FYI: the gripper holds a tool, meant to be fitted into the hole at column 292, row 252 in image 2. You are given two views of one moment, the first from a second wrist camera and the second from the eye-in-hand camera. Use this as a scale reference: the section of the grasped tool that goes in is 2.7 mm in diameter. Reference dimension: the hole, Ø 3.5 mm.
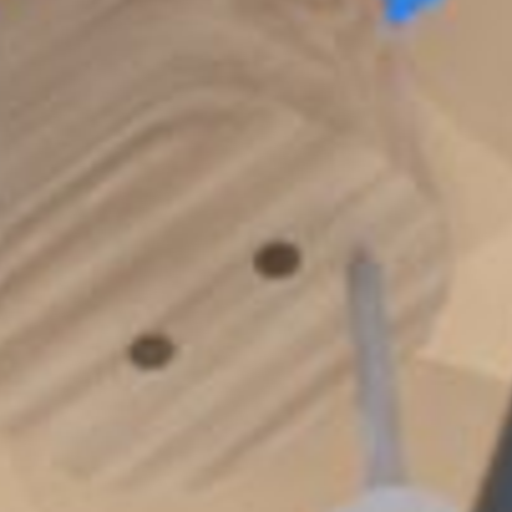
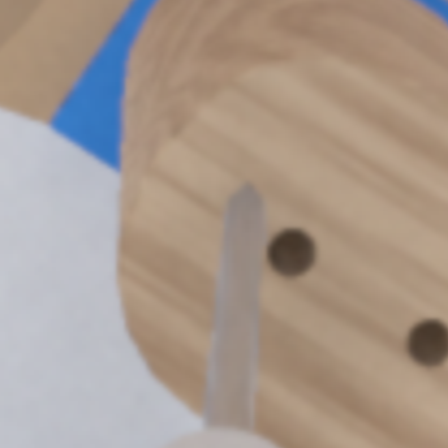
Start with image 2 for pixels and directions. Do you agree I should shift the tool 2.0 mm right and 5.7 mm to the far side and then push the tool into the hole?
Not yet. Swing the tool's tail end 6° right and 5° to the near side, pivoting on its leading end. Then make that move, and guide it straight in.
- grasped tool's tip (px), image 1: (360, 246)
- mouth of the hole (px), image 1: (277, 260)
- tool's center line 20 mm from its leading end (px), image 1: (375, 380)
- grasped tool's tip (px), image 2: (247, 184)
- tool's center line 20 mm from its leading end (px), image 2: (236, 320)
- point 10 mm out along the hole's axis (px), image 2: (303, 304)
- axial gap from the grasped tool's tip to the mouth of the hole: 1.1 mm
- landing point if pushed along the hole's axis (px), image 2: (247, 179)
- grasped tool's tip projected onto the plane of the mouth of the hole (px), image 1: (358, 238)
